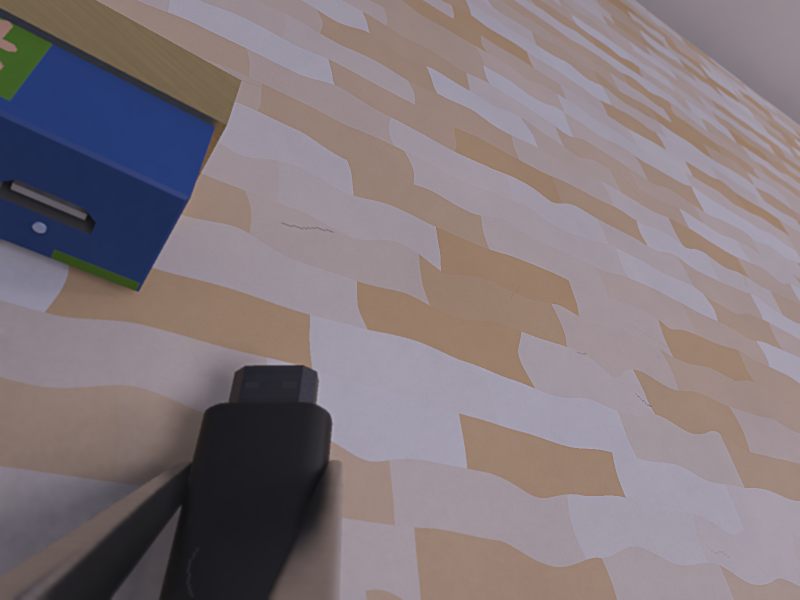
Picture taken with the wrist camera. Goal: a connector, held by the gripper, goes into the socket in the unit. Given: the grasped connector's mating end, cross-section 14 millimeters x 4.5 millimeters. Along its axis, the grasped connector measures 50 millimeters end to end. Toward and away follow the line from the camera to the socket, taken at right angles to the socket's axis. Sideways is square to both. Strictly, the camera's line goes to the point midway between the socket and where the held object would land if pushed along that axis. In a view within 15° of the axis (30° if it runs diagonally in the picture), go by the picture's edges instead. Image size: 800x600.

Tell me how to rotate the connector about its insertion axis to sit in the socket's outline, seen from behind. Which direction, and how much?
Clockwise, 35 degrees
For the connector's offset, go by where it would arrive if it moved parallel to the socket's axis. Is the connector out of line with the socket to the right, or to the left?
right
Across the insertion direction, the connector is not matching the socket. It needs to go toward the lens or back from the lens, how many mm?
Toward the lens, 7.3 mm.
